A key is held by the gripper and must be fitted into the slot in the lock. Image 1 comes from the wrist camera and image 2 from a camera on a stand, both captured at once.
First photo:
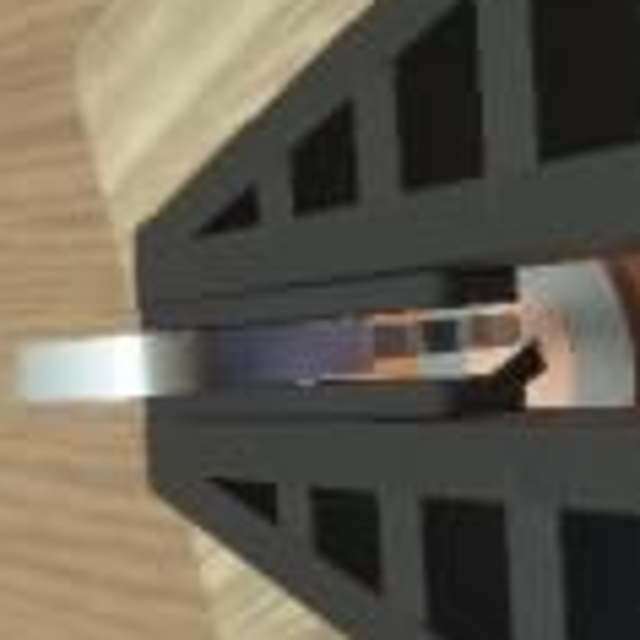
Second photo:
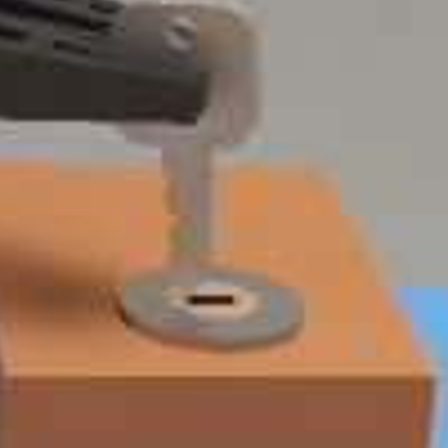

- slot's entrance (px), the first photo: (518, 371)
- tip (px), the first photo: (510, 329)
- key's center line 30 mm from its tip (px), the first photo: (181, 360)
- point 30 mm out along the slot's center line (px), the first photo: (171, 400)
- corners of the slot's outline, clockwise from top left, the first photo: (488, 374), (536, 336), (549, 368), (500, 405)
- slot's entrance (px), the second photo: (211, 300)
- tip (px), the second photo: (189, 289)
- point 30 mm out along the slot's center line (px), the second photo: (229, 82)
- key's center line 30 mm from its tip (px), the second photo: (184, 66)
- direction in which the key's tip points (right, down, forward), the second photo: [0.05, 0.94, 0.34]
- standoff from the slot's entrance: 2.3 mm
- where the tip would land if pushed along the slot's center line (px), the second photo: (188, 306)
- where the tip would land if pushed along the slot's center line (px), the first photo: (534, 327)
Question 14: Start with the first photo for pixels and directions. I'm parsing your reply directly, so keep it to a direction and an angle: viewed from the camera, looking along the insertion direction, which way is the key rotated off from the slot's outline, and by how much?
clockwise 25°
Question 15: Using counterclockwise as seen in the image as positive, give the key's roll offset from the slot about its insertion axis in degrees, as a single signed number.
-25
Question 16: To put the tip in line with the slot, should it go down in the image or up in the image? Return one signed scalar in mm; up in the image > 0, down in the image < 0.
-3.2
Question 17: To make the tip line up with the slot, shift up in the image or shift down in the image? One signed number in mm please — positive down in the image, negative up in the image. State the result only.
3.2
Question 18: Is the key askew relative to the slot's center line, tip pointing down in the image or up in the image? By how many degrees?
up, 1°
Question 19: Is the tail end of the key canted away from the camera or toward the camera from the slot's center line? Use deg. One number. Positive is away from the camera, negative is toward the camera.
-6
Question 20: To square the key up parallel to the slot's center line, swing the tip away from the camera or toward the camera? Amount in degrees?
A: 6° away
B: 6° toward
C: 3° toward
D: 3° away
B
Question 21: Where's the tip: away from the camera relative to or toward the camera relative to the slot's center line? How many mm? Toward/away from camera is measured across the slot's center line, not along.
toward, 2.2 mm
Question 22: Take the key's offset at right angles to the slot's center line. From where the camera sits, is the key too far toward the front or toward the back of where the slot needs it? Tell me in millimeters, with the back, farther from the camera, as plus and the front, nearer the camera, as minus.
-2.2 mm
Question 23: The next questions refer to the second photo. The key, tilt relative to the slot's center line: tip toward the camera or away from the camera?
toward
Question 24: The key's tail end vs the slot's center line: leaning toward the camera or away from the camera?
away
